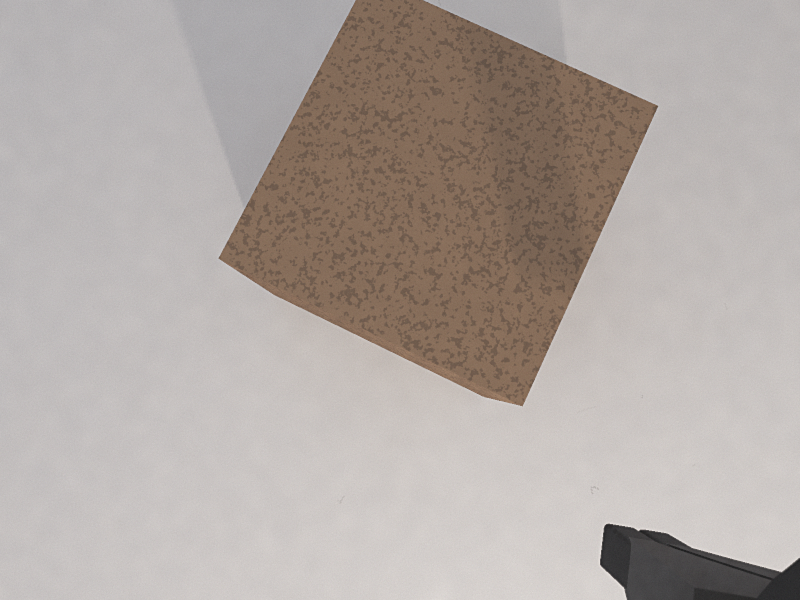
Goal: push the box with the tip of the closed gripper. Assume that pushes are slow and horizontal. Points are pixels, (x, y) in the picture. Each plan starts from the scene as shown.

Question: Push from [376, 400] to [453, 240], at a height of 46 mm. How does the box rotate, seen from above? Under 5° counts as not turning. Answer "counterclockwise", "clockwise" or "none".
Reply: counterclockwise

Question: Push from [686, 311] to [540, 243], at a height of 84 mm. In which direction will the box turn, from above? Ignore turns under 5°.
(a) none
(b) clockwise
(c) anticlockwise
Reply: a

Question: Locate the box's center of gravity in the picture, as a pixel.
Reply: [434, 215]
